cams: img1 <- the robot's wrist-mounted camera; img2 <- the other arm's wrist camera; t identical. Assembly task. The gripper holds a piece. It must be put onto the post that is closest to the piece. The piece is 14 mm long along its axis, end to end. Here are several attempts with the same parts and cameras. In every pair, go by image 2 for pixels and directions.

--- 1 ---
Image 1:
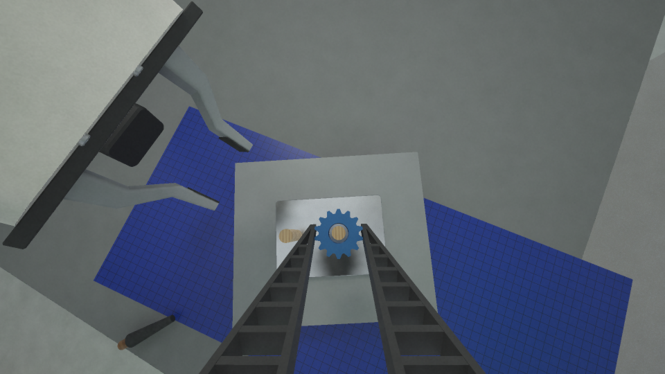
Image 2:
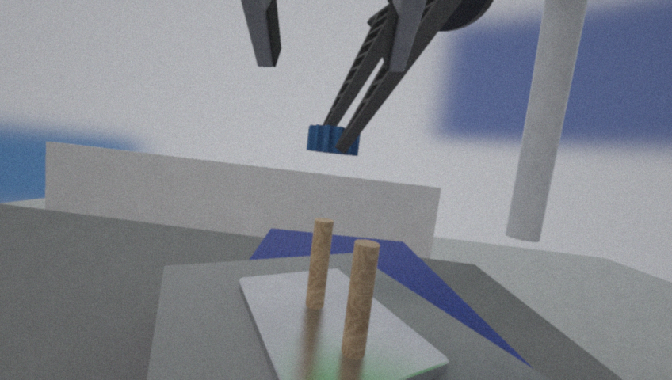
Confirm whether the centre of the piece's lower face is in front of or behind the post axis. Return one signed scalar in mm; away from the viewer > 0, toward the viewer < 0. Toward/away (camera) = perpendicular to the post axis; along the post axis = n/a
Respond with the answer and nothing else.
0
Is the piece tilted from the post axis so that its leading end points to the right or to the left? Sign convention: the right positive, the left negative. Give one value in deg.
0.0

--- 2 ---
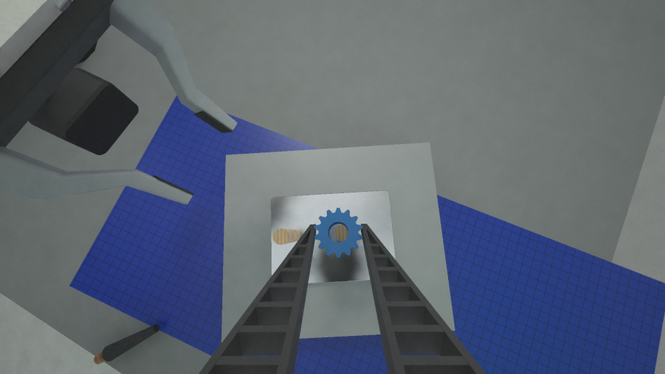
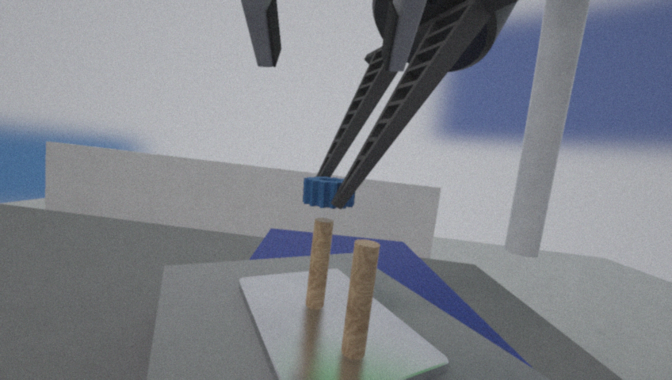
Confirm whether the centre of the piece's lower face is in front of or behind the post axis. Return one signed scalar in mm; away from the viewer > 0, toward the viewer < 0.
-2
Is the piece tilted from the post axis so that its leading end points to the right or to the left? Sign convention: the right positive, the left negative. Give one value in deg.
2.6

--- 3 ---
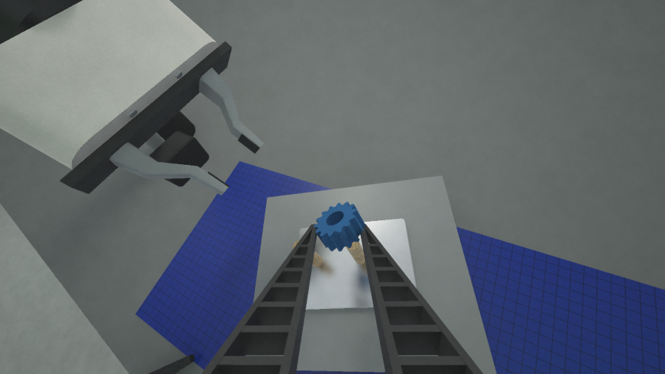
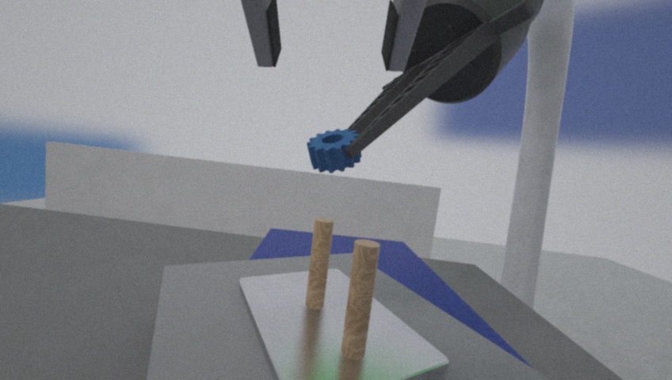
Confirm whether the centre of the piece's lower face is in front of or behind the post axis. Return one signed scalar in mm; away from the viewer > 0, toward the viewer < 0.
3
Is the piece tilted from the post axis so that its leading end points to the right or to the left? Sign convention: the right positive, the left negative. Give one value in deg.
15.5
